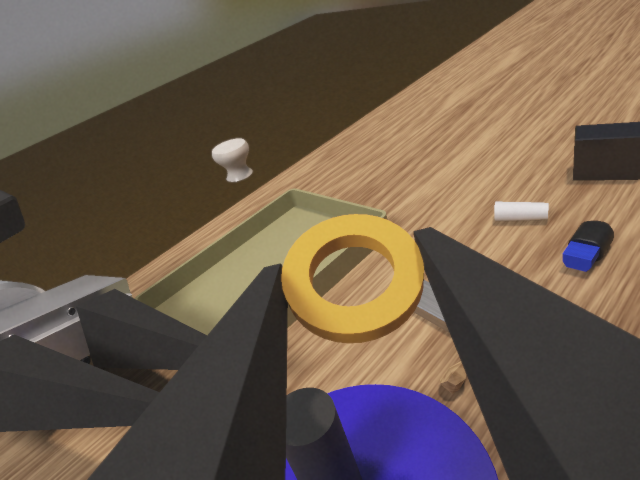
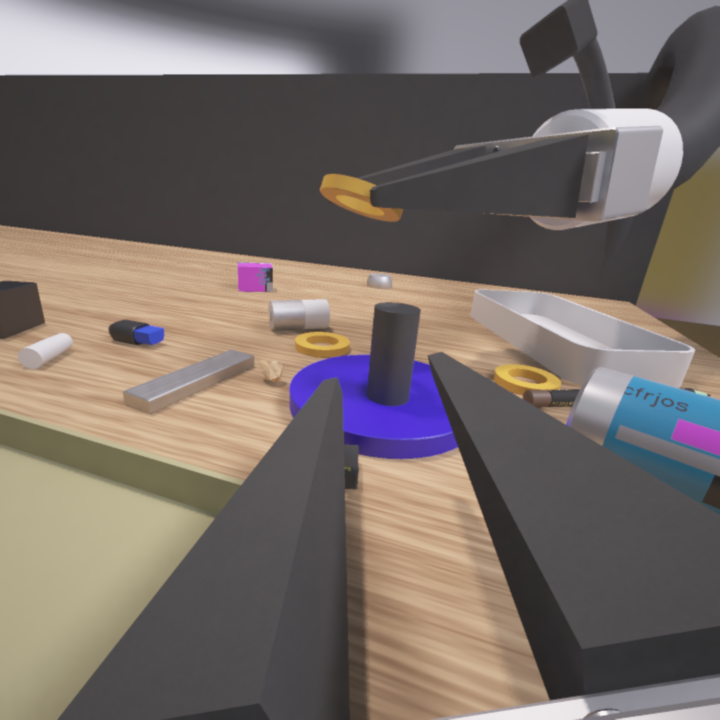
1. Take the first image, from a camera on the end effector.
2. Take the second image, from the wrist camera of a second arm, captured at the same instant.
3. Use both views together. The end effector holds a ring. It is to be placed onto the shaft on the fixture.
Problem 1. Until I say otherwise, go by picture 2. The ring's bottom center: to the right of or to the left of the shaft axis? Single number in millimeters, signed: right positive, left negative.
-23.5
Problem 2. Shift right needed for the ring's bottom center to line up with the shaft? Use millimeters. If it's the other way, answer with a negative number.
23.5
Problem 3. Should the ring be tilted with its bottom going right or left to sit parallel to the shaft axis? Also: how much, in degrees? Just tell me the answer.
13 degrees right
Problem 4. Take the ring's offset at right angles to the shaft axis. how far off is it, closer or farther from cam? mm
farther, 19.9 mm
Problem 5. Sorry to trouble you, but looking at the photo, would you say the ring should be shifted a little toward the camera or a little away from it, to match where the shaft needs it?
toward
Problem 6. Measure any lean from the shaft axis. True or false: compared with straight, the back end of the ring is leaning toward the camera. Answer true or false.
false
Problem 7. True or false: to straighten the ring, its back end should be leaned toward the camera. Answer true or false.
true
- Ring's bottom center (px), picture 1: [353, 280]
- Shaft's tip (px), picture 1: [302, 415]
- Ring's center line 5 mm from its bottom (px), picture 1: [351, 271]
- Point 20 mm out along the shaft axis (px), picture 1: [286, 378]
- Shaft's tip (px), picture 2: [397, 307]
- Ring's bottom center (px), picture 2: [360, 205]
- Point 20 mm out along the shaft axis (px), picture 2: [402, 267]
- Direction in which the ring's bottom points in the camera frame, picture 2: [-0.31, 0.94, 0.14]
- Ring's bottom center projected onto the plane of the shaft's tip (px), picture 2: [353, 295]
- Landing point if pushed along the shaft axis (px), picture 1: [380, 376]
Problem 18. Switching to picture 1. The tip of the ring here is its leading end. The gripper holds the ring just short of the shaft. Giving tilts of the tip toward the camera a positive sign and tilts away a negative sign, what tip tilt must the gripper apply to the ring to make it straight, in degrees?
+19°
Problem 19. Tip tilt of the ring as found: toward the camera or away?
As found, the tip is tilted 19° away from the camera.
